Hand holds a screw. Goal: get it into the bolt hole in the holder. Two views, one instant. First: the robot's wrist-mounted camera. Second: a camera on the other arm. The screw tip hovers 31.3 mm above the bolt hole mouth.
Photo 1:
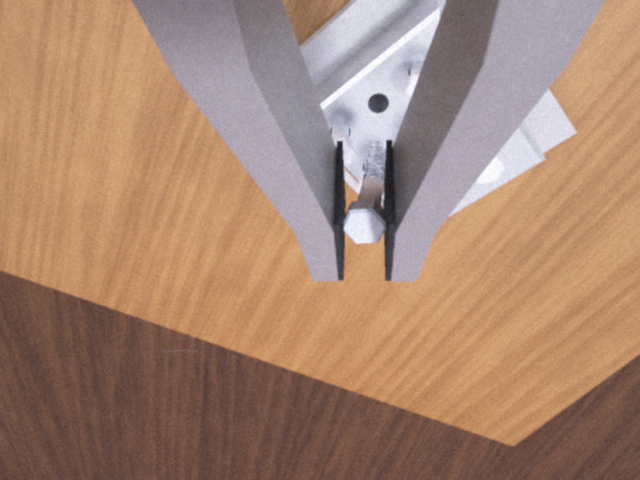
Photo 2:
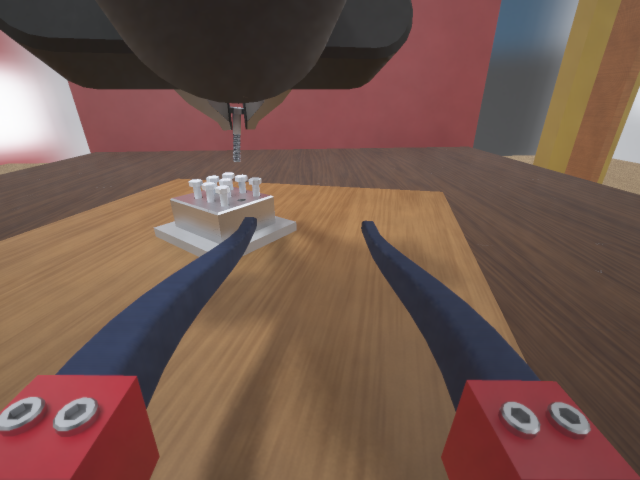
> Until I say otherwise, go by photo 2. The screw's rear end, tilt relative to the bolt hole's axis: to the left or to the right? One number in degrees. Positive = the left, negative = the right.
-7
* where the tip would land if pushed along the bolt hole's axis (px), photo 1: (378, 104)
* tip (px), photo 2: (236, 161)
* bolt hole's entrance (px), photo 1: (378, 103)
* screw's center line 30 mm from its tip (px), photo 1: (368, 206)
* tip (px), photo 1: (380, 149)
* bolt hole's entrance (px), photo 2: (241, 200)
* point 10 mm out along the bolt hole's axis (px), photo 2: (240, 188)

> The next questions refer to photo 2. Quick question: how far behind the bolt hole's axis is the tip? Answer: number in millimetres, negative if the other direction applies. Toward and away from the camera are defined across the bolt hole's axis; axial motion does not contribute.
0.3
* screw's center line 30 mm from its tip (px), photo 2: (236, 120)

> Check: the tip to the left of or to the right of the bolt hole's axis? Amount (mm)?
0.0 mm
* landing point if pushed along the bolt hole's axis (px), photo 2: (241, 199)
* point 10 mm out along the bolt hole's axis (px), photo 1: (379, 116)

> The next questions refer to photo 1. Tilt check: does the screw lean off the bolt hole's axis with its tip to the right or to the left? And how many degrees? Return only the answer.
right, 7°

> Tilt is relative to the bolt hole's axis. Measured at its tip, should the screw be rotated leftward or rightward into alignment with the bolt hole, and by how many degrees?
Leftward, 7°

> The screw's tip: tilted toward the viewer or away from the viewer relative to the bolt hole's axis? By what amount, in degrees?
away, 2°
